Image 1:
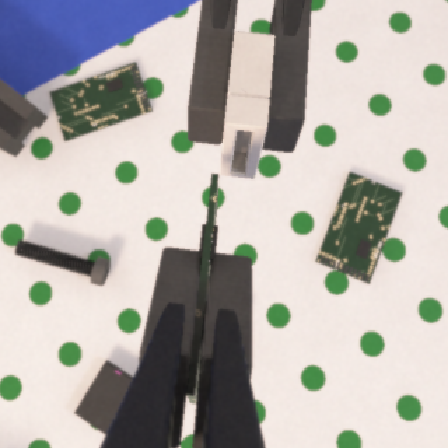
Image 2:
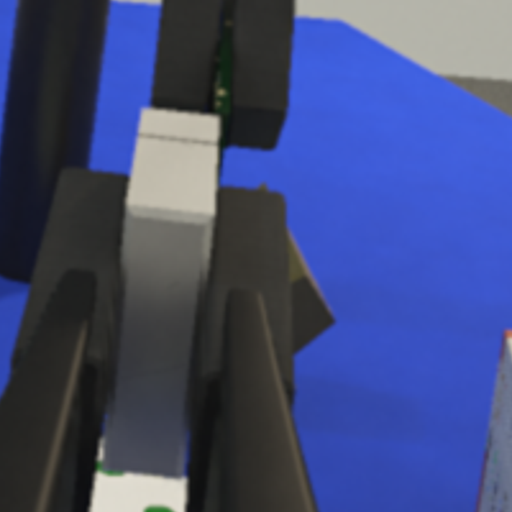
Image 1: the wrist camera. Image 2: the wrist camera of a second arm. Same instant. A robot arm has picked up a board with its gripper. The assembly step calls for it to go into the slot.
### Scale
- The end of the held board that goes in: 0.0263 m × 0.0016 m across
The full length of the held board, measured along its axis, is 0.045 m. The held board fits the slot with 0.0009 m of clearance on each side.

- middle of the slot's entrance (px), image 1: (241, 154)
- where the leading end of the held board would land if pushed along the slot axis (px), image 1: (219, 152)
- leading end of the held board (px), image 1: (214, 192)
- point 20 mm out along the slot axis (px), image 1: (233, 236)
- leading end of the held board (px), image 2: (210, 201)
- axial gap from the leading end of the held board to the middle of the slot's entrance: 10 mm
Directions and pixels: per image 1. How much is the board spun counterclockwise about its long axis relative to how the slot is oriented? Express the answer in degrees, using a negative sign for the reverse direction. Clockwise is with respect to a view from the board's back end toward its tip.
1
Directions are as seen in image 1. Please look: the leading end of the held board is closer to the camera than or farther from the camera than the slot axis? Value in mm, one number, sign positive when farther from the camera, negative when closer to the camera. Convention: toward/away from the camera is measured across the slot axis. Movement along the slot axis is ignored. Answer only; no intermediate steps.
0
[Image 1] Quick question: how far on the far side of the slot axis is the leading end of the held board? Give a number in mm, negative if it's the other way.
0
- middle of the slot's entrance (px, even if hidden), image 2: (167, 233)
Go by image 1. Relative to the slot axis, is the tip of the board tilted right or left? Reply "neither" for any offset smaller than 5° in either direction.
neither
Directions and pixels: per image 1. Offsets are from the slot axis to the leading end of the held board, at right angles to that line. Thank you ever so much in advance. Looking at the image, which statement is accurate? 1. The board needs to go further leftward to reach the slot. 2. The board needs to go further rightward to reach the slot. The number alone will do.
2
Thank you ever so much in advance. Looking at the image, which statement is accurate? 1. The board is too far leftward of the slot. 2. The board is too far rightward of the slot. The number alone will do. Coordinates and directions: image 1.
1
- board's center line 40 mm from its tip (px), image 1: (194, 373)
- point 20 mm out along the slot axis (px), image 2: (175, 157)
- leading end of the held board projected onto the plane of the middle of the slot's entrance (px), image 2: (208, 242)
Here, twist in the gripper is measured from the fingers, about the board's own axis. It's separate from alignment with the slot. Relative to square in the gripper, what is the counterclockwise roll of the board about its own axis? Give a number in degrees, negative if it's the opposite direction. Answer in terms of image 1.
2
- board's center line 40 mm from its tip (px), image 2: (217, 74)
